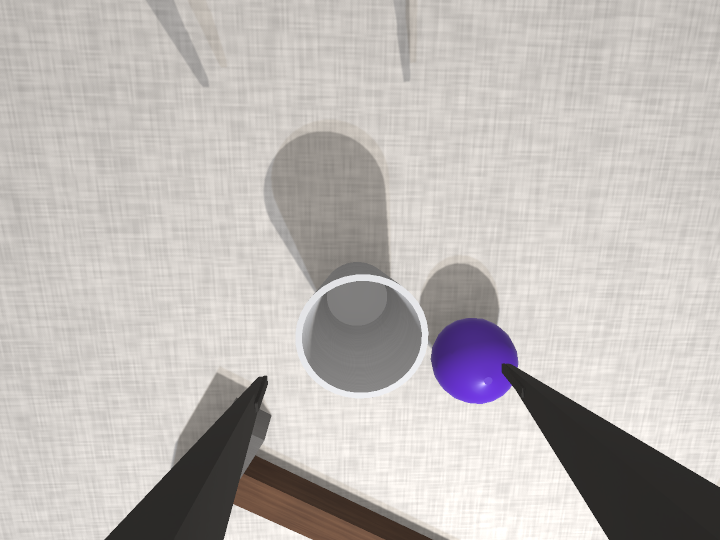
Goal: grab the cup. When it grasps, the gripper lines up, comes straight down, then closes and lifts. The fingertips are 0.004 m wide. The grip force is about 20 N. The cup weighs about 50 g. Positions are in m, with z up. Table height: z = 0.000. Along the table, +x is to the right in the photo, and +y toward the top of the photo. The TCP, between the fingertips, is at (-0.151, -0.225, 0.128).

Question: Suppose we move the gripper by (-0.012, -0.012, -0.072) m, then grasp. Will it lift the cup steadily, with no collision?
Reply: Yes

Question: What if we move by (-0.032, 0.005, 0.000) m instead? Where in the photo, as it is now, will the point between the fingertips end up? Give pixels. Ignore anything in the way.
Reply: (305, 364)

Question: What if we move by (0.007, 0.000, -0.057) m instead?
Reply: (387, 322)

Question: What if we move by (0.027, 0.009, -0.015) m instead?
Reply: (444, 337)

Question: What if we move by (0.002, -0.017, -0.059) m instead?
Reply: (377, 349)
